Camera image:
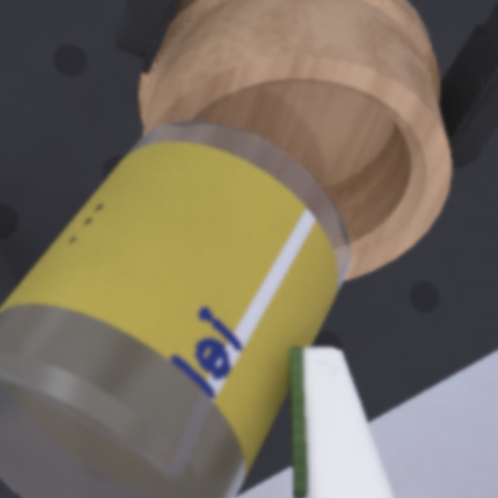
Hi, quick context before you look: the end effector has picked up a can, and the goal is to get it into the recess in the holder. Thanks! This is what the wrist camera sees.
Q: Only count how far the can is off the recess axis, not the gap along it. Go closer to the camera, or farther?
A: Farther.
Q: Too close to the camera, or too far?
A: Too close.
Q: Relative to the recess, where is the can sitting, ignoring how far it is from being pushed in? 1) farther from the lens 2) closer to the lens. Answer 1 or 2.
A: 2
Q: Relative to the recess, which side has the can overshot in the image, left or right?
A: Left
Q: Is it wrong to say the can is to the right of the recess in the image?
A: Yes
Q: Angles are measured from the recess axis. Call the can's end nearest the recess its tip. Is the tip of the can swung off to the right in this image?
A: Yes.
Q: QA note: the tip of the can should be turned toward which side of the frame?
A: Left
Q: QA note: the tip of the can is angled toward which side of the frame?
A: Right
